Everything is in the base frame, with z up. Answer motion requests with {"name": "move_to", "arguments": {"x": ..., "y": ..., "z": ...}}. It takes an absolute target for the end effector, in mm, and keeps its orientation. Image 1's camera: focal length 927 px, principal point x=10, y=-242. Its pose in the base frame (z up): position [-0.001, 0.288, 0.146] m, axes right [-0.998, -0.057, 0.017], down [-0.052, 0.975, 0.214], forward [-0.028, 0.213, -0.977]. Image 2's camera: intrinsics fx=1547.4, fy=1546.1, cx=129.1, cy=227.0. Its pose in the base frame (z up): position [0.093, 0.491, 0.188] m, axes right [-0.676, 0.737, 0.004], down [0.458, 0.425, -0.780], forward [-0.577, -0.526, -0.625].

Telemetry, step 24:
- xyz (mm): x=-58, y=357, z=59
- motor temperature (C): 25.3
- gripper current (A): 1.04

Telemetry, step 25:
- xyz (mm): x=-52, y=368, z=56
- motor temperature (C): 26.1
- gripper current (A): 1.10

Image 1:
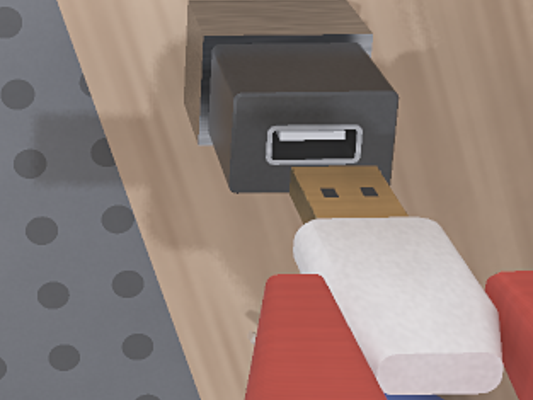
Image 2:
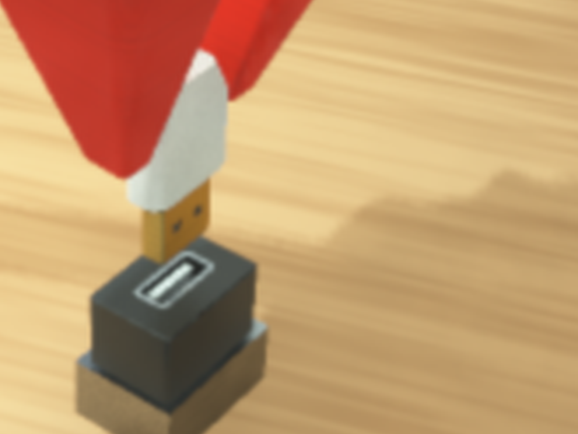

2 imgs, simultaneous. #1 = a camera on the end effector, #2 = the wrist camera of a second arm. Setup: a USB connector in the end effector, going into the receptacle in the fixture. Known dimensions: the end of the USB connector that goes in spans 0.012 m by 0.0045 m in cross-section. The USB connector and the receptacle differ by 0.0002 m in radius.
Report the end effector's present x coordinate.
-52 mm

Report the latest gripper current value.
1.10 A

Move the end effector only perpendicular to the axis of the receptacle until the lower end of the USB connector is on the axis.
{"name": "move_to", "arguments": {"x": -52, "y": 368, "z": 56}}

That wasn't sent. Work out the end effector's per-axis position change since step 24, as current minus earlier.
x=6, y=11, z=-3
